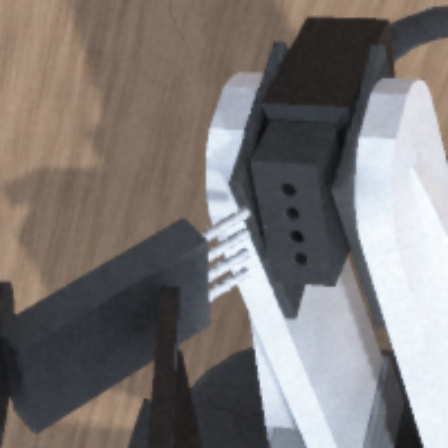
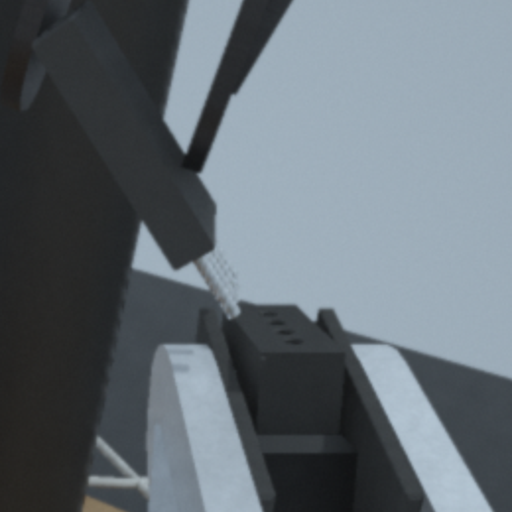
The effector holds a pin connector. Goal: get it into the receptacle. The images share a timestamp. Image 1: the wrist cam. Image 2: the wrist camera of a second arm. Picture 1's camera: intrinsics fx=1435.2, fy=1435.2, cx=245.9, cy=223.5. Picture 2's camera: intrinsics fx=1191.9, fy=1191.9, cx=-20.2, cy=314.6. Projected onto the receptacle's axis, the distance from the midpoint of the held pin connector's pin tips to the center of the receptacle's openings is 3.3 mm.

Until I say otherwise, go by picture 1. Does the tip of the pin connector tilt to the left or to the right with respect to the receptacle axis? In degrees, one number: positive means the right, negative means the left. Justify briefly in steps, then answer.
Tip at [246, 242]
30 mm back along its center line: [33, 371]
If it were straight, that would be at [156, 426]
The difference has a component of 140.1 px to the left
At about 9.41 px/mm, that's 140.1 / 9.41 = 14.9 mm
Its back end leans asin(14.9 / 30) = 30° that way, so its tip points to the right
So: 30
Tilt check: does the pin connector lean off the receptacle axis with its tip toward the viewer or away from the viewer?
toward
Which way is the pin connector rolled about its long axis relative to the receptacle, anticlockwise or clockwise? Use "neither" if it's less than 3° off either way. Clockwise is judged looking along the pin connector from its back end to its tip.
clockwise
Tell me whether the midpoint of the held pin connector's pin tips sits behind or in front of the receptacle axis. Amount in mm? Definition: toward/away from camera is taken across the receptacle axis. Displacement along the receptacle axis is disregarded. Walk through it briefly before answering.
Picture 1: tip at [246, 242], receptacle at [293, 225]
Picture 2: tip at [234, 296], receptacle at [279, 326]
Let g be the gap along the axis, d the offset away from picture 1's camera, and s the offset to the right in picture 1
s ≈ -4.2 mm
In picture 1 it looks 4.1 mm out along the axis: 0.69 g + 0.73 d + 0.01 s = 4.1
In picture 2 it looks 2.7 mm out along the axis: 0.97 g - 0.25 d - 0.06 s = 2.7
Solving: g = 3.2 mm, d = 2.6 mm
So: 2.6 mm behind
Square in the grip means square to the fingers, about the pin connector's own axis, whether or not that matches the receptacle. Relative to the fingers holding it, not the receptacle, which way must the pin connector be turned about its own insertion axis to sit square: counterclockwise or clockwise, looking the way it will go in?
Clockwise
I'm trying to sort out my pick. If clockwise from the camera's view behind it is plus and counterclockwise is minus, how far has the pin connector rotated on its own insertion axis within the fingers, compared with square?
-4°
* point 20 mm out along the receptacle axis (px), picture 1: [240, 341]
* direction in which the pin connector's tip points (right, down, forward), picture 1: [0.78, -0.47, 0.42]
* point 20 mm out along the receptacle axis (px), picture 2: [292, 129]
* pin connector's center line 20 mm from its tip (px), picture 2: [129, 129]
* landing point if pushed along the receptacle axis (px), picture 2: [232, 327]
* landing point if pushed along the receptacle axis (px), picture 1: [255, 225]
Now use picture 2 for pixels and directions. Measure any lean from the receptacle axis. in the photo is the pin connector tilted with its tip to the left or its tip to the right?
right
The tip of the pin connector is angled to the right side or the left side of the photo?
It is angled to the right side.
